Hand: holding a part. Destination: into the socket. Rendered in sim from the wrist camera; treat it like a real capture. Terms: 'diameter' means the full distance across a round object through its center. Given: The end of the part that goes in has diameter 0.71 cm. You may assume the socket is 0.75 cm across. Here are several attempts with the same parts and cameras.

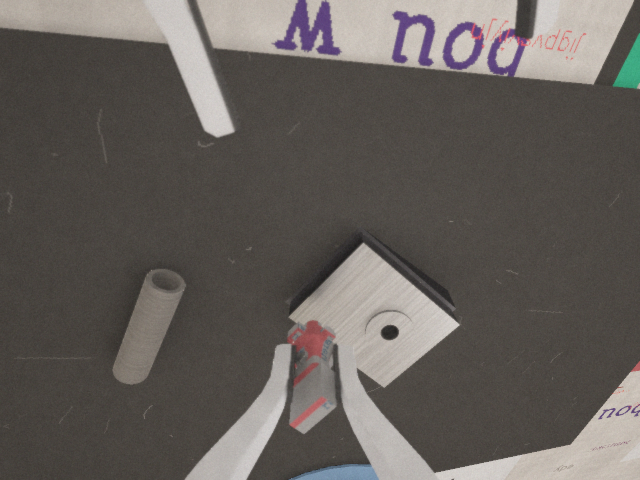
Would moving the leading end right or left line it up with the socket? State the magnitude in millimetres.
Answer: right, 28.6 mm
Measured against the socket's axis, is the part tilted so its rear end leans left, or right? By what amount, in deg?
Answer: 0 degrees
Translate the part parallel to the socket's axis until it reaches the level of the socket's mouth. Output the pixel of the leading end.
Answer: [313, 310]
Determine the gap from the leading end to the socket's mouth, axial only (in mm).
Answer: 11.7 mm

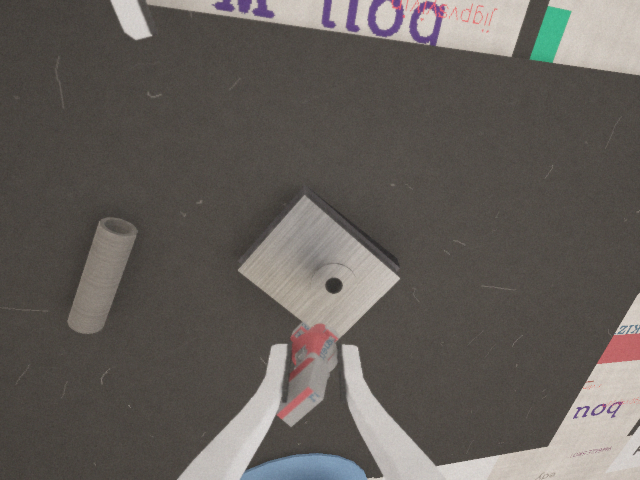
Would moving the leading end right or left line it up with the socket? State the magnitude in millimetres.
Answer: right, 6.1 mm
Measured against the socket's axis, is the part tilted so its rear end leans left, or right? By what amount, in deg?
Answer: left, 8 degrees
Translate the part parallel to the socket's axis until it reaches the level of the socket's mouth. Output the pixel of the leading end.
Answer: [320, 300]
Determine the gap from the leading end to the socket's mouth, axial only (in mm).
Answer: 26.2 mm

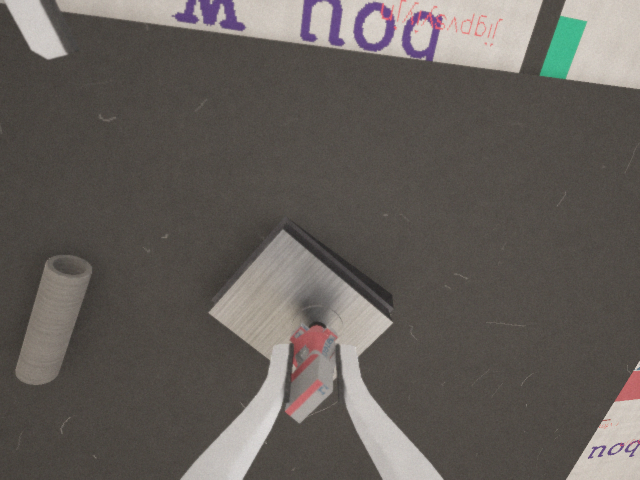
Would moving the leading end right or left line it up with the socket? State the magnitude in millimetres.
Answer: 0.0 mm
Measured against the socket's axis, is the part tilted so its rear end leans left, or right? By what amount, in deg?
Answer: left, 2 degrees
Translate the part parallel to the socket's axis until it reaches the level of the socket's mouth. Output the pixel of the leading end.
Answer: [317, 330]
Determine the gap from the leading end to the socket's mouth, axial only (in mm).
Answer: 2.7 mm

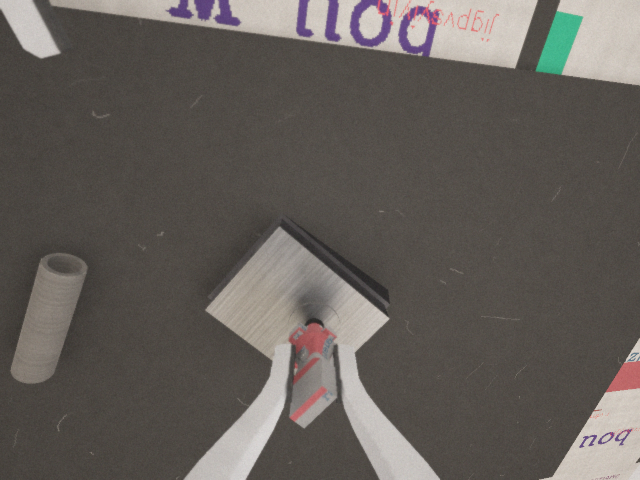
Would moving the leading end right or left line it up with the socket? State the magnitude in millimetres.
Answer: 0.0 mm
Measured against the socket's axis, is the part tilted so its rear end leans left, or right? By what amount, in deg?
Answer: 0 degrees
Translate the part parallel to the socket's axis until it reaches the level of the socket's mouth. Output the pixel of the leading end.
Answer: [314, 327]
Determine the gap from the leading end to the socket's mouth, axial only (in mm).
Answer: 3.4 mm
